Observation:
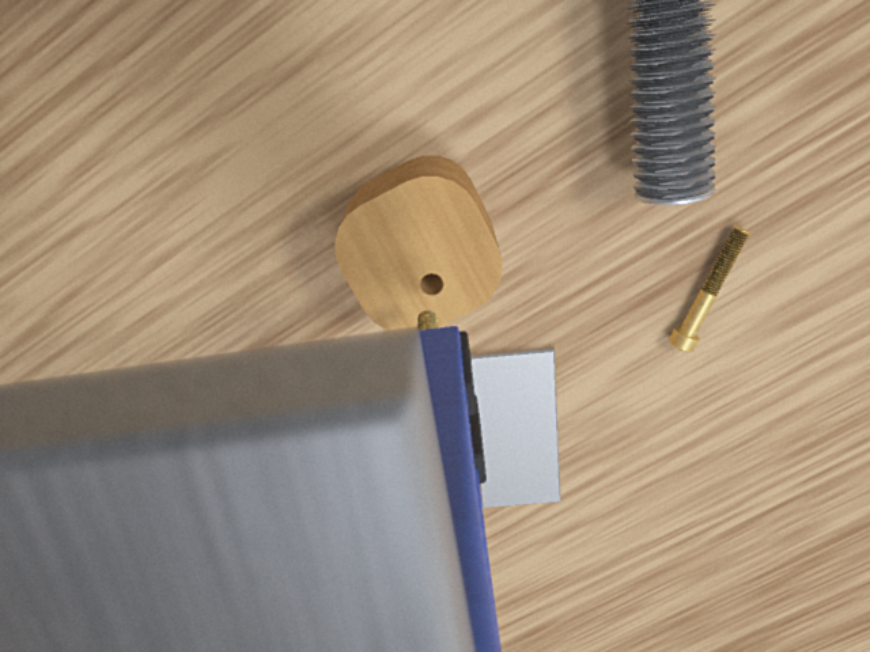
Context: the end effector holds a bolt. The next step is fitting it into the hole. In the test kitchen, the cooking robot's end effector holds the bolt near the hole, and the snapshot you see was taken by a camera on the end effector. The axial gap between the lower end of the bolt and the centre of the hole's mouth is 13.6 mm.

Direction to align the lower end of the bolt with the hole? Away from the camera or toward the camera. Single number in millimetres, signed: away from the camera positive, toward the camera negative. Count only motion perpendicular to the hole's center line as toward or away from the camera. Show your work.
Tip at (427, 319), hole at (431, 284)
Gap along the axis ≈ 13.6 mm
Pushed straight in, it lands at (428, 298)
Its miss has a component of 14.3 px away from the camera
Scale that way ≈ 3.75 px/mm
Offset = 14.3 / 3.75 = 3.8 mm
=> -3.8

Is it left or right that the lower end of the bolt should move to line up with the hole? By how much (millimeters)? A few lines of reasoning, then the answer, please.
Tip at (427, 319), hole at (431, 284)
Gap along the axis ≈ 13.6 mm
Pushed straight in, it lands at (428, 298)
Its miss has a component of 3.5 px left
Scale that way ≈ 4.0 px/mm
Offset = 3.5 / 4.0 = 0.9 mm
=> 0.9 mm right
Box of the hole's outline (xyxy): [420, 273, 443, 295]
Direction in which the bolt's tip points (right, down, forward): [0.00, -0.39, 0.92]
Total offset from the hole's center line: 3.9 mm
